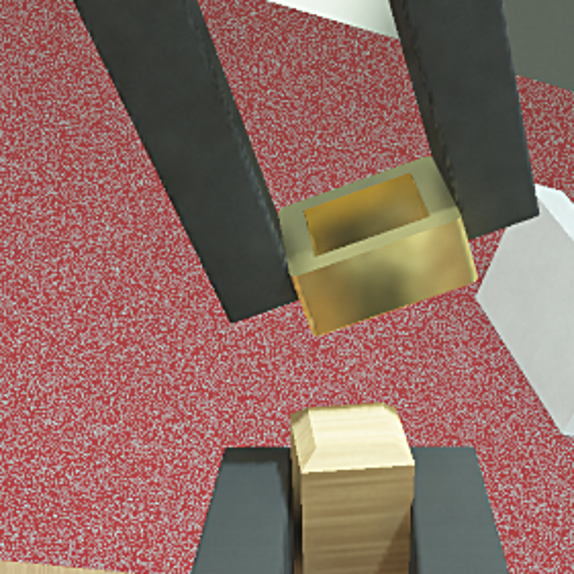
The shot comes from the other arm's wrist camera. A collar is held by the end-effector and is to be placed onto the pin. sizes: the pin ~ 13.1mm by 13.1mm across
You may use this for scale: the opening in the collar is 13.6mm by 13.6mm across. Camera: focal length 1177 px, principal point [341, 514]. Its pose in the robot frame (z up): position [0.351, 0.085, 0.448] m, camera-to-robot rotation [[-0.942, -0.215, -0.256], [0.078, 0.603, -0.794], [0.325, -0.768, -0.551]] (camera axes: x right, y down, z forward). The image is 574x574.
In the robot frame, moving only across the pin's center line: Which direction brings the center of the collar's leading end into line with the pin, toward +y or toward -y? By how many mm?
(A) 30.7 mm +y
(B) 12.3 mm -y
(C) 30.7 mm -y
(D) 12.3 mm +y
D
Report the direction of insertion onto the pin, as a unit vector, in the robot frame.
[-0.32, 0.03, -0.95]
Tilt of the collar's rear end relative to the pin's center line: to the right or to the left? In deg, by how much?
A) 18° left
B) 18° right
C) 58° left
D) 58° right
A
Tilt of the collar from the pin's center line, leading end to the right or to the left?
right
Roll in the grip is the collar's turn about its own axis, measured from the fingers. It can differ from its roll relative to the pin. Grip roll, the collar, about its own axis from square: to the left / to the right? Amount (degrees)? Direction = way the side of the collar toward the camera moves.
0°
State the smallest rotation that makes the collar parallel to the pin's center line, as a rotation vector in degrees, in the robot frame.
[1, -18, -1]
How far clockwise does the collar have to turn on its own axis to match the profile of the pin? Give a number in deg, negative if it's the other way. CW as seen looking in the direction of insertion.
-1
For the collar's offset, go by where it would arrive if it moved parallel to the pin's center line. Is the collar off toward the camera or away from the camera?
away from the camera
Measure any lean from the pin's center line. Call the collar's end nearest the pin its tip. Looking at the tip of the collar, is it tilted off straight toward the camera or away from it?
Away
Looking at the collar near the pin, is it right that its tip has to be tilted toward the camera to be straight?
Yes
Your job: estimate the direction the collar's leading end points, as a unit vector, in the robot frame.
[-0.60, 0.00, -0.80]
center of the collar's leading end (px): [383, 273]
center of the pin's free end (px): [350, 424]
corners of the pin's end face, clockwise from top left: [307, 407], [382, 402], [395, 441], [316, 447]
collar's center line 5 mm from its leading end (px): [371, 236]
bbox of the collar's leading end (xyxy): [298, 214, 480, 339]
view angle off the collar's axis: 64°
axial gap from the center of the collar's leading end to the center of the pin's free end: 13.3 mm
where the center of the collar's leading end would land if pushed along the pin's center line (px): [381, 372]
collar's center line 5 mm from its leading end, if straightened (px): [384, 234]
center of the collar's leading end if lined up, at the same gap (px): [351, 321]
